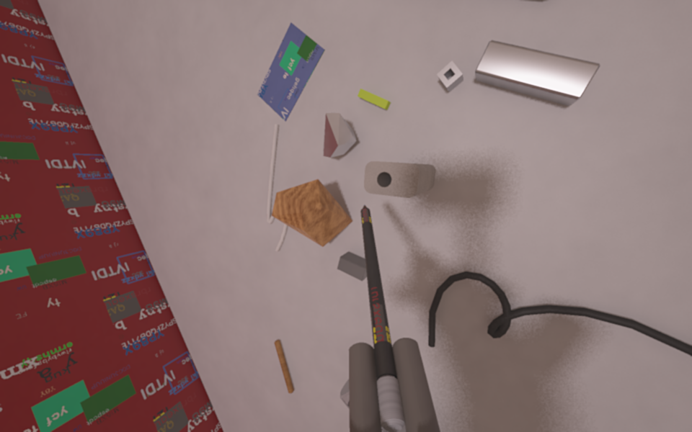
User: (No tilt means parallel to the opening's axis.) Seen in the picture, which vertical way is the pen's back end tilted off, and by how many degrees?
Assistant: Down, 26.0°
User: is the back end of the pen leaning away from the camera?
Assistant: no
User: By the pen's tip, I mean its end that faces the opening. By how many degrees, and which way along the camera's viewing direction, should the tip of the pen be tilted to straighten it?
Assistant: 21.4° toward the camera
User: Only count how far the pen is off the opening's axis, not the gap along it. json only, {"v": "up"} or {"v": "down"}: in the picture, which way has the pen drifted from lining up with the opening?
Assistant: {"v": "down"}
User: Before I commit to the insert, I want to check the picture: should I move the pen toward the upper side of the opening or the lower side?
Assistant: Move it toward the upper side in the picture.
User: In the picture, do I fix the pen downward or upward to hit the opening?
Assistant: Fix it upward in the picture.
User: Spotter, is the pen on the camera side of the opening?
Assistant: No
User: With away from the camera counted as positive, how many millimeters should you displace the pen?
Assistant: -18.7 mm
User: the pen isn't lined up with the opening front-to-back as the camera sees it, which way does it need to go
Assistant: forward, toward the camera
